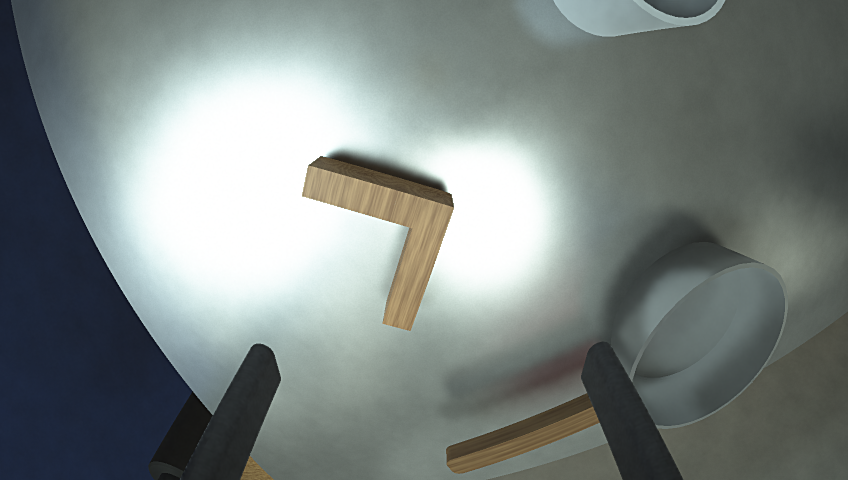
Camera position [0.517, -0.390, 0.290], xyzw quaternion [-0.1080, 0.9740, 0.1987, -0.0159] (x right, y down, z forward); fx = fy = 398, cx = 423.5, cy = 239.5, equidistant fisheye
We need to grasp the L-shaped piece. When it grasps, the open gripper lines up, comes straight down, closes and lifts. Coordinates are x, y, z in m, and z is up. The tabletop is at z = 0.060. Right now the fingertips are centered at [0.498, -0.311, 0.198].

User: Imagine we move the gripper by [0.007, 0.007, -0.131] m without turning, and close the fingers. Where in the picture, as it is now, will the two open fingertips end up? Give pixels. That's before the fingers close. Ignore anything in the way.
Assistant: [337, 228] and [497, 227]

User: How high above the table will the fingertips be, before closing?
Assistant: 0.007 m

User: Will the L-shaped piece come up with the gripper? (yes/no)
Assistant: yes
